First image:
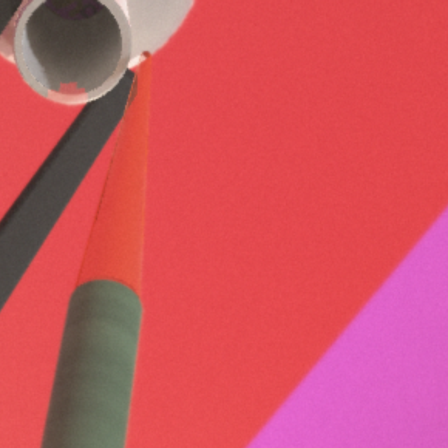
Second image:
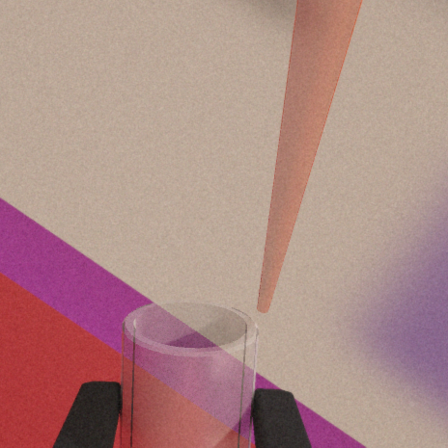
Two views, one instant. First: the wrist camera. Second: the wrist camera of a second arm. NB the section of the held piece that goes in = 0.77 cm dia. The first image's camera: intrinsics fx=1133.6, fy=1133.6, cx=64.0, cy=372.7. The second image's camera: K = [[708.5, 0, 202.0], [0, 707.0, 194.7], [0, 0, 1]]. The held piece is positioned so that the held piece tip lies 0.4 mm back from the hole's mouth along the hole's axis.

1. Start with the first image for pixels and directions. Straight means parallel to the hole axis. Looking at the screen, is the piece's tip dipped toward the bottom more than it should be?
No
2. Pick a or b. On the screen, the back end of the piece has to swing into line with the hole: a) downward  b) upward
b
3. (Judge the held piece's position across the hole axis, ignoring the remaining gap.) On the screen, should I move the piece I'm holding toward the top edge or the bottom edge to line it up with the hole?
top
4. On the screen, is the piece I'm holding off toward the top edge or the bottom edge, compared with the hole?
bottom
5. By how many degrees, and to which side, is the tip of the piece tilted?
7° to the right
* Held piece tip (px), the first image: [145, 55]
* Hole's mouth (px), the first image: [71, 45]
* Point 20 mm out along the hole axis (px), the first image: [70, 81]
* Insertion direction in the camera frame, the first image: [0.02, -0.48, 0.88]
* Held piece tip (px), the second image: [262, 309]
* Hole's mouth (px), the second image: [190, 323]
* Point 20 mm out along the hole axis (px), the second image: [198, 167]
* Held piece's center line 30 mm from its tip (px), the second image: [307, 102]
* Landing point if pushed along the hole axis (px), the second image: [262, 312]
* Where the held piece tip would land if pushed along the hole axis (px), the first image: [145, 54]
